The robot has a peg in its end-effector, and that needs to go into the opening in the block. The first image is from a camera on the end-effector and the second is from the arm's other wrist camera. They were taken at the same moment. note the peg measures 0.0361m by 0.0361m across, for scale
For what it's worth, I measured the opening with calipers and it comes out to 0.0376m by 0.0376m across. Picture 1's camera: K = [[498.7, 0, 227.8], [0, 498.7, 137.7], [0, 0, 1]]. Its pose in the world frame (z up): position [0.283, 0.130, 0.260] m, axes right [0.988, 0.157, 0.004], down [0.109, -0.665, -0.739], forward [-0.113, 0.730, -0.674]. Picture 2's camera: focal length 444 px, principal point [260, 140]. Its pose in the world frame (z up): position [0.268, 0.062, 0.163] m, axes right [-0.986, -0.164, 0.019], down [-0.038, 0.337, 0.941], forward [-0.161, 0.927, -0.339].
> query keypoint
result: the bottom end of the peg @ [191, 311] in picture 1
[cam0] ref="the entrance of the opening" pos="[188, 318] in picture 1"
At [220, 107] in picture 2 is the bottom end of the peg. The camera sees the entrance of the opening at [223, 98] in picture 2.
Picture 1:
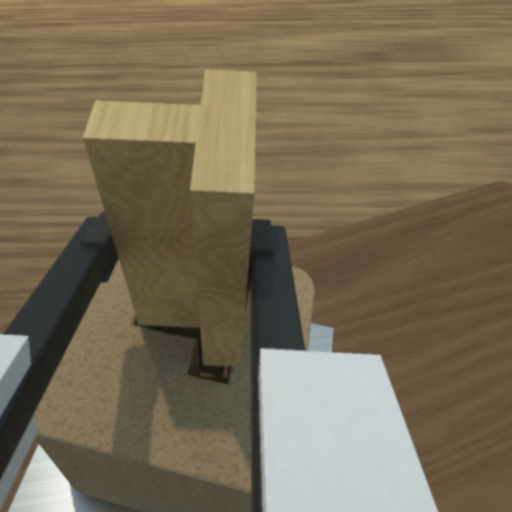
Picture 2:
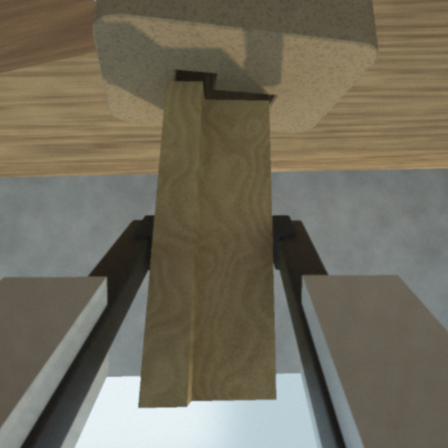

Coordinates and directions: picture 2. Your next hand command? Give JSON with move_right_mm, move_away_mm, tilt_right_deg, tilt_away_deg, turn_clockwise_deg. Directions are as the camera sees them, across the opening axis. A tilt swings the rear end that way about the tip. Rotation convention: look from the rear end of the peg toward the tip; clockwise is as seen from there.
{"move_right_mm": 1.1, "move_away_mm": -1.1, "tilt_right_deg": 1, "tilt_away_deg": 5, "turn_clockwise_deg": 10}
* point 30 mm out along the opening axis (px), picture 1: [183, 272]
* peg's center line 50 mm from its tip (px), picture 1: [183, 236]
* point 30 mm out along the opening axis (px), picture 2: [223, 175]
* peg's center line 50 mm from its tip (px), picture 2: [217, 239]
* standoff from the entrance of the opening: 3.1 mm
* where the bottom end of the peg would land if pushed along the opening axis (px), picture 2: [220, 100]
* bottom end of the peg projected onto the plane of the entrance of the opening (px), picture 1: [191, 315]
